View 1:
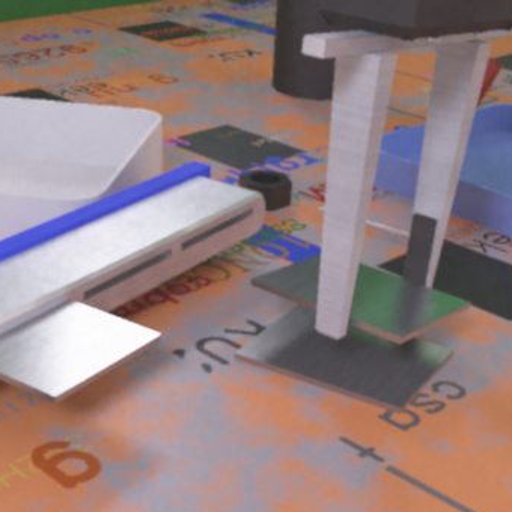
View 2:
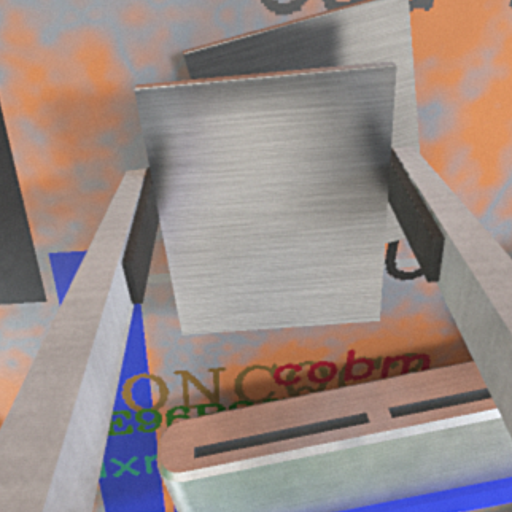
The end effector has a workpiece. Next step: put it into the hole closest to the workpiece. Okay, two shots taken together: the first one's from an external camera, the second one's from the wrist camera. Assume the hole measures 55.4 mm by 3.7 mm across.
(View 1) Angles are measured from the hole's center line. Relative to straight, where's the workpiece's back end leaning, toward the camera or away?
It's leaning toward the camera.
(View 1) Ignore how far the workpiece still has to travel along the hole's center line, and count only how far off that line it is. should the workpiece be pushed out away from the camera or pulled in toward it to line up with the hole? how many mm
pushed out away from the camera, 3.8 mm
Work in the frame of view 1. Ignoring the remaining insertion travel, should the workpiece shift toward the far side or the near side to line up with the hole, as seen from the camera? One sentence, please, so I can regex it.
It should shift toward the far side.
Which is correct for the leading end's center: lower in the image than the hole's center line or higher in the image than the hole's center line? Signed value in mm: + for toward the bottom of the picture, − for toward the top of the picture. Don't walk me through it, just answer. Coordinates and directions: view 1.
7.0
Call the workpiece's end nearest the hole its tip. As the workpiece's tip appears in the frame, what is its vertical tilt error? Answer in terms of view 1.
Tip tilted up
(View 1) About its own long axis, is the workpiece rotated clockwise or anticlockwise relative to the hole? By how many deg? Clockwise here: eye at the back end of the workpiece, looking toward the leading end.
clockwise, 5 deg
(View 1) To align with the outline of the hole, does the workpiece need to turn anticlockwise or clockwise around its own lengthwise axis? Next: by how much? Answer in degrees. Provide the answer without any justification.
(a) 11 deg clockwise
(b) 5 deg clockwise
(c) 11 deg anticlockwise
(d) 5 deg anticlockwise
d
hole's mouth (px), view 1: [218, 228]
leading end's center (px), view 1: [290, 267]
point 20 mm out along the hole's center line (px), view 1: [256, 239]
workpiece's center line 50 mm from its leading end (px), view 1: [388, 304]
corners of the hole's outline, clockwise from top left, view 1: [181, 243], [253, 207], [253, 214], [181, 251]
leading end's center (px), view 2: [279, 324]
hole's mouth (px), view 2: [280, 435]
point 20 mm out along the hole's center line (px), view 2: [271, 394]
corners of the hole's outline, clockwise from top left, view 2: [193, 447], [366, 412], [370, 422], [194, 458]
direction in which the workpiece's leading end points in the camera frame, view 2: [0.09, 0.86, 0.50]
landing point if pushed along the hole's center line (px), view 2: [298, 418]
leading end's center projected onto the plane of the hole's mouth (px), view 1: [210, 241]
